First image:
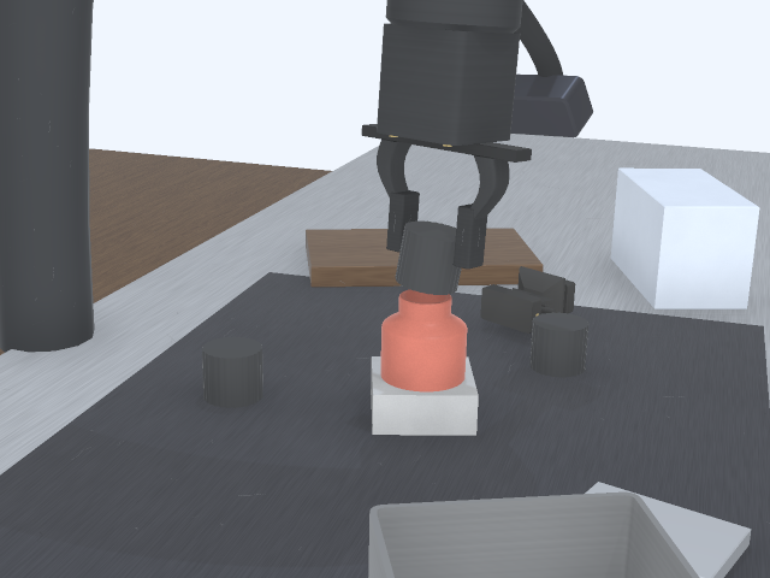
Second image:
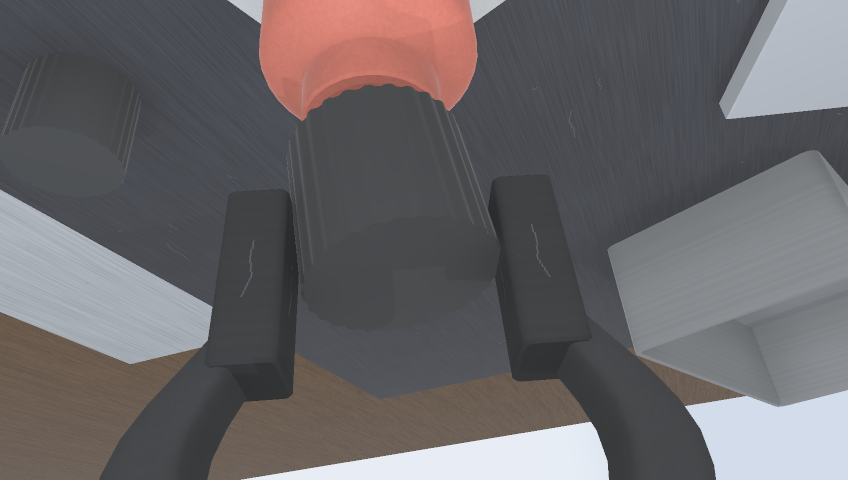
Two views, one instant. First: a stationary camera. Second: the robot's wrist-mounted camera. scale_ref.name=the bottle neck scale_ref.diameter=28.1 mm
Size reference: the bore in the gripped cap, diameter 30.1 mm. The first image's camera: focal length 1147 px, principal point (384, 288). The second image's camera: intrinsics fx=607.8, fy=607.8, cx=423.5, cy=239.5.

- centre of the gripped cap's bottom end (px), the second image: (375, 153)
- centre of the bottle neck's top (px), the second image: (373, 126)
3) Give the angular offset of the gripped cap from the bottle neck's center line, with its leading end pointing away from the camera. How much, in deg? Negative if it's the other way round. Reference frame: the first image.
1
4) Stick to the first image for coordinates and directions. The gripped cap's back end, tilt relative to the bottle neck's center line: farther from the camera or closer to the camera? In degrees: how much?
1° closer
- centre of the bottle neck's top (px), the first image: (425, 296)
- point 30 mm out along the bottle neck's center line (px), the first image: (427, 241)
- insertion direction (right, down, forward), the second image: [-0.08, -0.85, 0.52]
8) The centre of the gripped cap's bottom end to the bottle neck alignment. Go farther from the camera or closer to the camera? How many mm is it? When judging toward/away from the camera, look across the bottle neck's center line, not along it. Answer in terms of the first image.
0 mm
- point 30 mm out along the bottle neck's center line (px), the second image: (378, 256)
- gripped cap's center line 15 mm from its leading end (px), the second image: (388, 213)
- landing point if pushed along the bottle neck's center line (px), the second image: (374, 126)
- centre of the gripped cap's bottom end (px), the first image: (426, 283)
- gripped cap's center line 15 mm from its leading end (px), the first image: (431, 256)
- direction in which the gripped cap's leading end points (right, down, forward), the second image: [-0.21, -0.79, 0.58]
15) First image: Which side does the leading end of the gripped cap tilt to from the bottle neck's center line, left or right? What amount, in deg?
9° left
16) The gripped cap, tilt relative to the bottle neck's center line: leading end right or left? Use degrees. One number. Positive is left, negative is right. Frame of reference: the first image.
9
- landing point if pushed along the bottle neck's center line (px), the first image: (425, 296)
